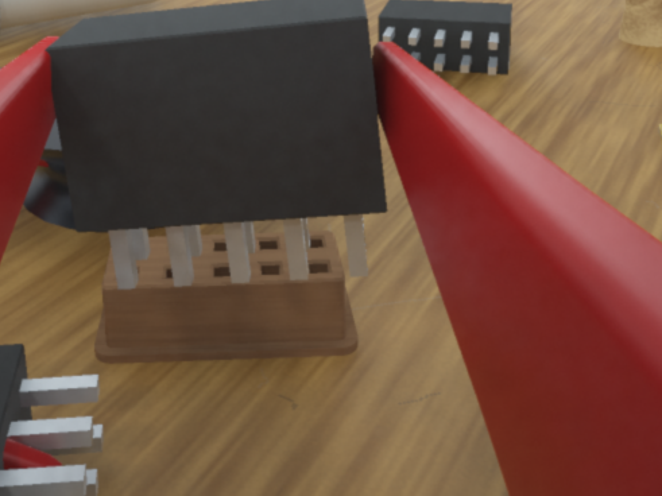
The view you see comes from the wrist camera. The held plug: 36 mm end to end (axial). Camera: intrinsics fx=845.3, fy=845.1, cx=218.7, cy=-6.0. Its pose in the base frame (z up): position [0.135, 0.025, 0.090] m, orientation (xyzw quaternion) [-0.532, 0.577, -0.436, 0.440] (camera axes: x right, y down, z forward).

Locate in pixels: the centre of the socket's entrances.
(222, 256)

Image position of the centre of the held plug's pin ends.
(244, 263)

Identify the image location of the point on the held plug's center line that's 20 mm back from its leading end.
(225, 130)

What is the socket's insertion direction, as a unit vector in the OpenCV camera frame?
[0.04, 0.97, 0.23]

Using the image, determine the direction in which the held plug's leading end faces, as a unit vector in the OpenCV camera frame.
[0.13, 0.97, 0.18]

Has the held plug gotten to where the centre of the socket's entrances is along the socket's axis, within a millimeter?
No

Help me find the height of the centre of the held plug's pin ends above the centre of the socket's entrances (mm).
13 mm

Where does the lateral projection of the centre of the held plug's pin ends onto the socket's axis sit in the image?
(219, 189)

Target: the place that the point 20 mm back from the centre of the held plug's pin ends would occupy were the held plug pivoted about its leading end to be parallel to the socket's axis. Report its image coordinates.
(238, 131)

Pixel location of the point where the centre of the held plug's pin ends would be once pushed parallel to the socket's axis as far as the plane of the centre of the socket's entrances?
(247, 341)

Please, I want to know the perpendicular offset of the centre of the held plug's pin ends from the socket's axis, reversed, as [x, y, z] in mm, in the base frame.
[23.5, 2.4, 0.0]

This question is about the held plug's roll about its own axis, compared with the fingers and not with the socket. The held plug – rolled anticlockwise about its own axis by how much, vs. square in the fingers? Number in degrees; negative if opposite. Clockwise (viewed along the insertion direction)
-7

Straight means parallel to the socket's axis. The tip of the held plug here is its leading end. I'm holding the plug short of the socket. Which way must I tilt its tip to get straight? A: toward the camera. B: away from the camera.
B

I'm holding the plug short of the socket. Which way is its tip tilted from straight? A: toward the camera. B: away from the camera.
A

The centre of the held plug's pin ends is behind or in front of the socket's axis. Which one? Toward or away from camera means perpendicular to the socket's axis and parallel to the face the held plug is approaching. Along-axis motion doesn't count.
In front

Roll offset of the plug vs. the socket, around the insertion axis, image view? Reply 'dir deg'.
cw 7

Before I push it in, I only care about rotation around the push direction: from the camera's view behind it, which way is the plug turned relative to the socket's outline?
Clockwise

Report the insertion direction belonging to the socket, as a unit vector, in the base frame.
[0.00, 0.00, -1.00]

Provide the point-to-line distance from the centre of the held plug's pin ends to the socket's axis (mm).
24 mm
